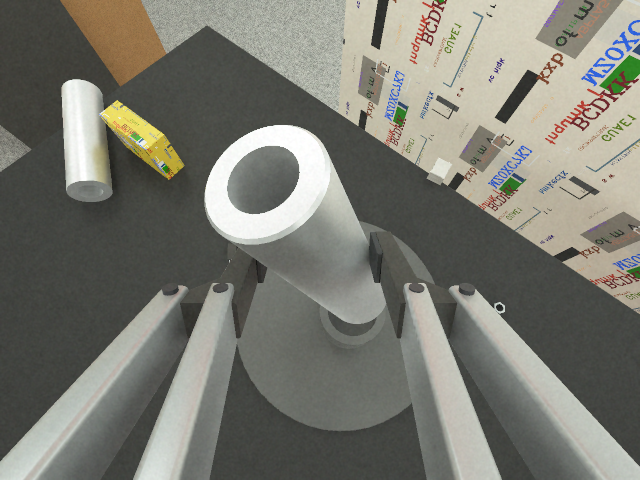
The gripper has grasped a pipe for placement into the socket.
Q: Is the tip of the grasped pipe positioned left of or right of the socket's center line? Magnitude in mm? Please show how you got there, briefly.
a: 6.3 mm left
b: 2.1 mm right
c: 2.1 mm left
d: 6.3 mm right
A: Tip at (357,293), socket at (352,310)
Gap along the axis ≈ 55.7 mm
Pushed straight in, it lands at (349,308)
Its miss has a component of 2.7 px left
Scale that way ≈ 1.27 px/mm
Offset = 2.7 / 1.27 = 2.1 mm
=> c
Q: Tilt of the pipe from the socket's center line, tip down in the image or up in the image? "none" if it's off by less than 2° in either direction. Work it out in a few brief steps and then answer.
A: Tip at (357,293)
50 mm back along its center line: (337,269)
If it were straight, that would be at (367,270)
The difference has a component of 2.4 px up in the image
At about 1.93 px/mm, that's 2.4 / 1.93 = 1.2 mm
Its top leans asin(1.2 / 50) = 1° that way, so its tip points down in the image
=> none
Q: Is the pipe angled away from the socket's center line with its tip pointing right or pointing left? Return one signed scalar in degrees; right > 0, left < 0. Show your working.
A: Tip at (357,293)
50 mm back along its center line: (337,269)
If it were straight, that would be at (367,270)
The difference has a component of 29.2 px left
At about 2.01 px/mm, that's 29.2 / 2.01 = 14.5 mm
Its top leans asin(14.5 / 50) = 17° that way, so its tip points right
=> +17
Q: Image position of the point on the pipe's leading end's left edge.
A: (327,295)
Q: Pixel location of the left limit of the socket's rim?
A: (327,310)
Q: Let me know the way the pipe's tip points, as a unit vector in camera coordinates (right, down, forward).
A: [0.29, 0.37, 0.88]
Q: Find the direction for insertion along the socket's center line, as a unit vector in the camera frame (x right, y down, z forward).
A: [0.00, 0.37, 0.93]
